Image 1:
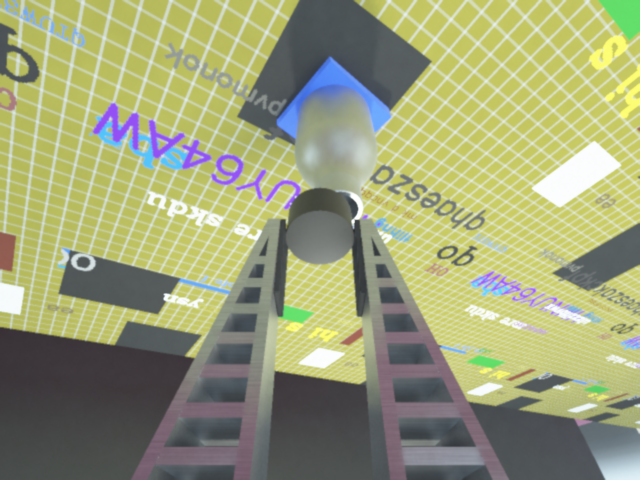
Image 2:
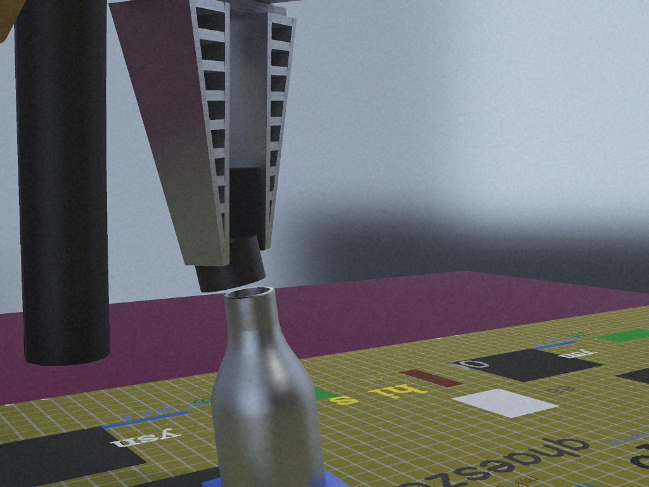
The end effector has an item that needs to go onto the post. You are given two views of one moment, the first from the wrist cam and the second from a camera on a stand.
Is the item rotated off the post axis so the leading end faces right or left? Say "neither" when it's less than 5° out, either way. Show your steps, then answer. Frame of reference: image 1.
Leading end at [319, 214]
10 mm back along its center line: [319, 229]
If it were straight, that would be at [319, 231]
The difference has a component of 0.2 px right
At about 2.6 px/mm, that's 0.2 / 2.6 = 0.1 mm
Its rear end leans asin(0.1 / 10) = 1° that way, so its leading end points left
So: neither

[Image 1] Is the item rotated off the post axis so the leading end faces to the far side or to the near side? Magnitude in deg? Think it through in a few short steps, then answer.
If it were straight, the item would be seen about 40° from end-on
It's seen about 34° from end-on
Its rear end leans 40 - 34 = 6° to the near side, so its leading end points to the far side
So: 6° to the far side

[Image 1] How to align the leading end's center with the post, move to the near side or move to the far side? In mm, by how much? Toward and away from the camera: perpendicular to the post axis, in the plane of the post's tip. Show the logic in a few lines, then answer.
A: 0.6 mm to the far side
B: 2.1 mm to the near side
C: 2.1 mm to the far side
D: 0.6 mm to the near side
Image 1: leading end at [319, 214], post at [339, 210]
Image 2: leading end at [233, 284], post at [249, 291]
Let g be the gap along the axis, d the offset away from image 1's camera, and s the offset to the right in image 1
s ≈ -8.0 mm
In image 1 it looks 1.3 mm out along the axis: 0.64 g + 0.77 d + 0.03 s = 1.3
In image 2 it looks 3.7 mm out along the axis: 0.98 g - 0.08 d + 0.16 s = 3.7
Solving: g = 4.9 mm, d = -2.1 mm
So: C

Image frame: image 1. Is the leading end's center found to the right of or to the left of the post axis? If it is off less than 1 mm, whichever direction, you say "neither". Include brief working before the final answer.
Leading end at [319, 214], post at [339, 210]
Gap along the axis ≈ 4.9 mm
Pushed straight on, it lands at [319, 206]
Its miss has a component of 19.3 px left
Scale that way ≈ 2.4 px/mm
Offset = 19.3 / 2.4 = 8.0 mm
So: Left
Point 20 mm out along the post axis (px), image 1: [341, 243]
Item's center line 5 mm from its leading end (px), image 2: [230, 271]
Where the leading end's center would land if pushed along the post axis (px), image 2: [235, 296]

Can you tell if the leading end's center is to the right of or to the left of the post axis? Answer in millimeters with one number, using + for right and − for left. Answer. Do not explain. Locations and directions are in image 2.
-5.5

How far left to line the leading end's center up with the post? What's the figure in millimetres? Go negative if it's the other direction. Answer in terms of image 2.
-5.5
